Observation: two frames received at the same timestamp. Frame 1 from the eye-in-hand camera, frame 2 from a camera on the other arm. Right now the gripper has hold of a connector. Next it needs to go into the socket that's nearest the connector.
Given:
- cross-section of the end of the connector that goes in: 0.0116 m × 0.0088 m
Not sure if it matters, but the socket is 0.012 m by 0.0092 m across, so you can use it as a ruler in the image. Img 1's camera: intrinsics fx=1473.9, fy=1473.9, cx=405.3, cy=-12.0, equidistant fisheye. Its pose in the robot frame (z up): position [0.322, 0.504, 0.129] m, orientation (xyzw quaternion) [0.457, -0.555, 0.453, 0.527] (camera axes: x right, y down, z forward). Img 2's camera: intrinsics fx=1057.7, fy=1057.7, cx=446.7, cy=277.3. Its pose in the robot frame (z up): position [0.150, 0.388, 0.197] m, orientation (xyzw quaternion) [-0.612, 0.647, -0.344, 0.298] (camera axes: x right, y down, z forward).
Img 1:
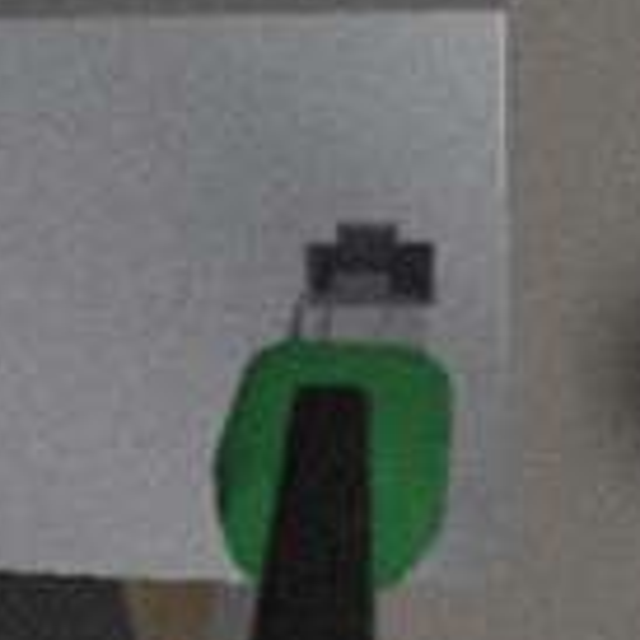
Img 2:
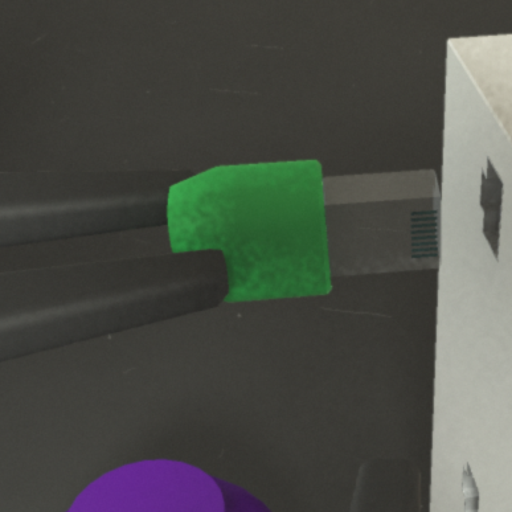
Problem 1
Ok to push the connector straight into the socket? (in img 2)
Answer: No. Swing the connector's tail end 7° toward the camera, pivoting on its tip. Shift the connector 0.6 mm up in the image. Then push it straight in.
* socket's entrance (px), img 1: (369, 275)
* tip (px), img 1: (363, 325)
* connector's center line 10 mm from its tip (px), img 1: (353, 377)
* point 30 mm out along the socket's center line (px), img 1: (352, 469)
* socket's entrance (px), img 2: (492, 208)
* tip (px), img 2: (438, 218)
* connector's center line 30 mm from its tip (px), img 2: (211, 236)
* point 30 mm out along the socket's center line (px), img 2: (271, 232)
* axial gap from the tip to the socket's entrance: 7.9 mm
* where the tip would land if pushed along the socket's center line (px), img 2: (494, 212)
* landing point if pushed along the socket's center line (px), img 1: (367, 281)
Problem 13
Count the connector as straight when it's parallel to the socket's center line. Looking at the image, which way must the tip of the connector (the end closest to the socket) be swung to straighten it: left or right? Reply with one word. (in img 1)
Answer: left
